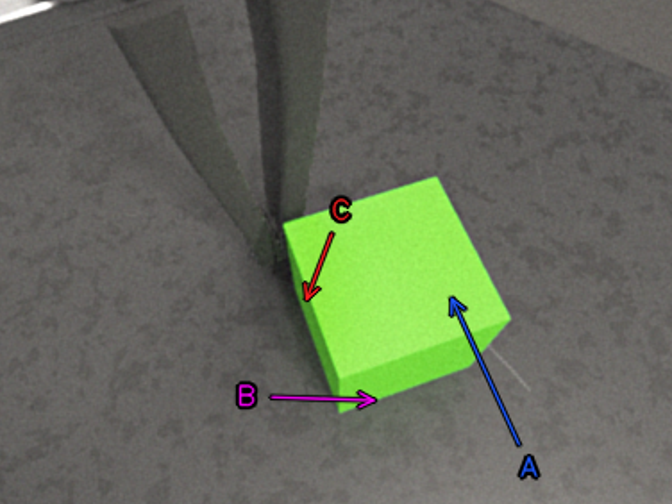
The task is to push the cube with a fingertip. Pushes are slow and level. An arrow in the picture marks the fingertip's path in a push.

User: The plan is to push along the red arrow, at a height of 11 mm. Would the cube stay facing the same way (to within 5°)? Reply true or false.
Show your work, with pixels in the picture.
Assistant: The push goes from [331, 233] to [306, 299].
In the picture, it goes mostly down.
The center of mass is at [385, 301]. Projected to the push's height, it's at [381, 316].
The push's line passes left of the center of mass.
Pushing down, left of the center of mass, turns it counterclockwise.
Answer: false
